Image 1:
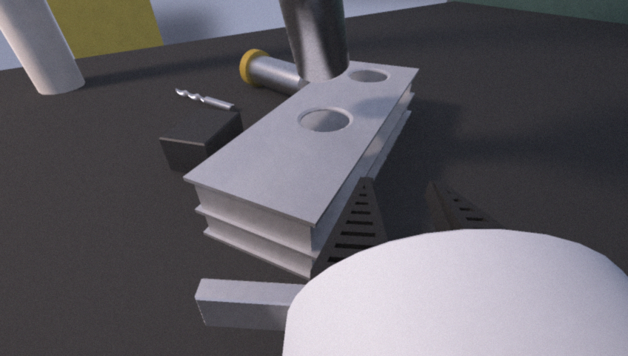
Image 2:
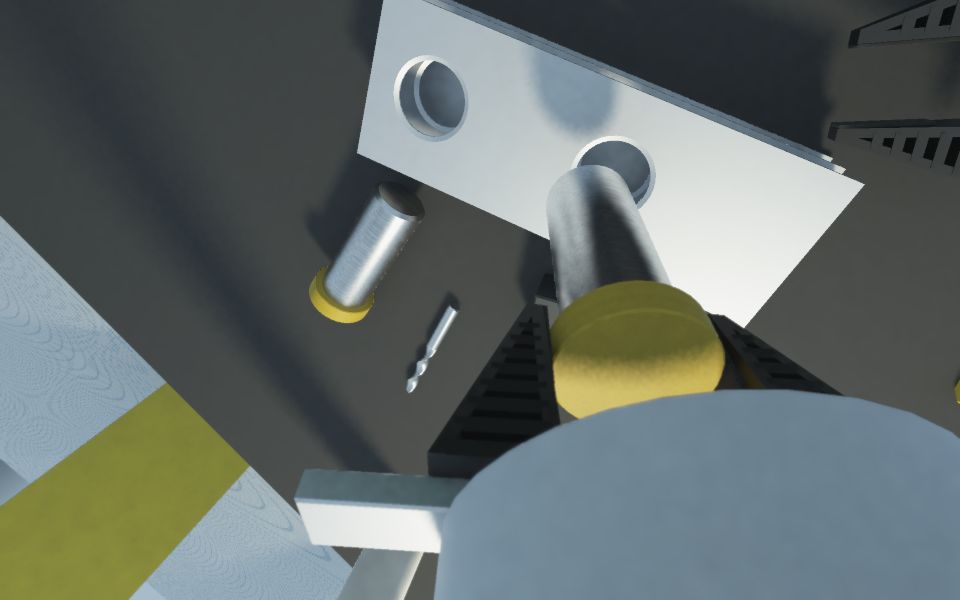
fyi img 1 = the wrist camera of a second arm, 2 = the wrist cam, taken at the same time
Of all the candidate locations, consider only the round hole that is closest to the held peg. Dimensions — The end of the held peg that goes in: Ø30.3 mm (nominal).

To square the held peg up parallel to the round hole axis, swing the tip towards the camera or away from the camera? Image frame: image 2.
Away
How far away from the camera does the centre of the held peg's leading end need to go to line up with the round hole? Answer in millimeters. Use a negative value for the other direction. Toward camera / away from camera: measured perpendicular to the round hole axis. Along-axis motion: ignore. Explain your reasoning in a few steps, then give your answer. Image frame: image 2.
Image 2: tip at (586, 202), round hole at (611, 179)
Image 1: tip at (323, 68), round hole at (325, 118)
Let g be the gap along the axis, d the offset away from image 2's camera, and s the offset to the right in image 2
s ≈ -6.2 mm
In image 2 it looks 9.9 mm out along the axis: 0.28 g + 0.96 d + 0.05 s = 9.9
In image 1 it looks 28.0 mm out along the axis: 0.89 g + 0.14 d - 0.43 s = 28.0
Solving: g = 28.1 mm, d = 2.4 mm
Answer: -2.4
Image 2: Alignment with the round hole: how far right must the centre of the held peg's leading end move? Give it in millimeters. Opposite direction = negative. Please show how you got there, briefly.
Tip at (586, 202), round hole at (611, 179)
Gap along the axis ≈ 28.1 mm
Pushed straight in, it lands at (594, 180)
Its miss has a component of 15.0 px left
Scale that way ≈ 2.45 px/mm
Offset = 15.0 / 2.45 = 6.1 mm
Answer: 6.1
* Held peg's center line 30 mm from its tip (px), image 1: (313, 15)
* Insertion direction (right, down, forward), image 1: [0.04, 0.80, 0.60]
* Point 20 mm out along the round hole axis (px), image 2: (607, 193)
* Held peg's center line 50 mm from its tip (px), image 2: (608, 280)
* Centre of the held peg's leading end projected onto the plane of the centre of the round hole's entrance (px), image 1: (324, 113)
